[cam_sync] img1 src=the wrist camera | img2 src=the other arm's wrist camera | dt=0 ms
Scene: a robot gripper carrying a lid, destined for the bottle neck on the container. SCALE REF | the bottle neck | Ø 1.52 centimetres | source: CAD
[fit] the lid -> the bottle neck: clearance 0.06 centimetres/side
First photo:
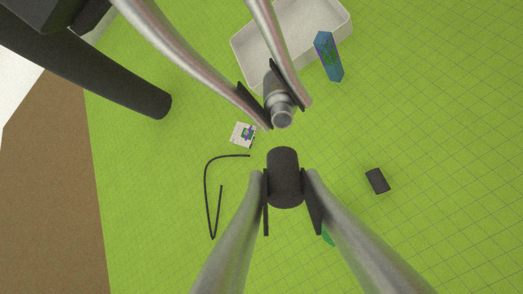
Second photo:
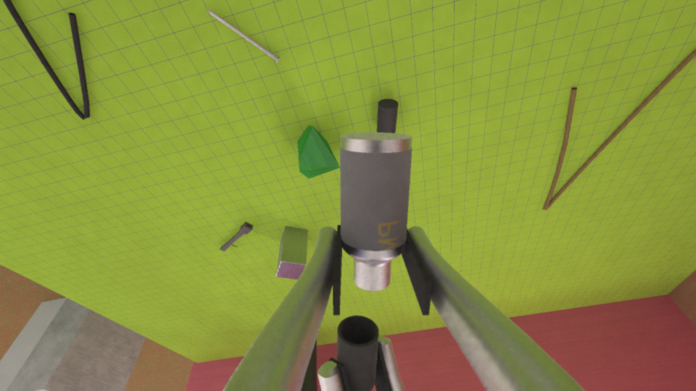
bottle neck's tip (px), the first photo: (282, 120)
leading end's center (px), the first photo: (281, 156)
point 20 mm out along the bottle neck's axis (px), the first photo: (284, 139)
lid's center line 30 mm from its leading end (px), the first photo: (285, 199)
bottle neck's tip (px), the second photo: (371, 280)
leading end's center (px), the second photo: (358, 329)
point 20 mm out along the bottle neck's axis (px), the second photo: (370, 320)
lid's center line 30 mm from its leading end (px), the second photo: (355, 377)
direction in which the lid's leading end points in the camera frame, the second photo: [0.03, -0.94, -0.34]
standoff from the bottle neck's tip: 28.4 mm
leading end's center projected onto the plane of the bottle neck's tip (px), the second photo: (358, 275)
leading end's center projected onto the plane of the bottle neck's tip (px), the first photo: (278, 127)
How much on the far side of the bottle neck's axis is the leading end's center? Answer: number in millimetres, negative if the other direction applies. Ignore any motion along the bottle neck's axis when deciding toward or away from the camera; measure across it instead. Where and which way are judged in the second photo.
3.4
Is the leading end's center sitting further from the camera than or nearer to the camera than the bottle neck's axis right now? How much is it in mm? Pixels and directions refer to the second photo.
further, 3.4 mm
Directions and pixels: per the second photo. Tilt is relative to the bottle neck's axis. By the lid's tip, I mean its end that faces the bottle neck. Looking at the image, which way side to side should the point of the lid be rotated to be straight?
Left
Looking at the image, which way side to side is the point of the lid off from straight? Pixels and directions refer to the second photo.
Right
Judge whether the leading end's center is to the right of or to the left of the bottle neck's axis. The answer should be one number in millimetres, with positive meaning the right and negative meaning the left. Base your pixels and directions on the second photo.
-5.6
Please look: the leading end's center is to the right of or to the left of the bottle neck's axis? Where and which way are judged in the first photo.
left
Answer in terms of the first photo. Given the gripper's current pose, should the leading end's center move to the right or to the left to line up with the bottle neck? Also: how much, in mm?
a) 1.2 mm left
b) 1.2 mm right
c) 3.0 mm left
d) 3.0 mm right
d
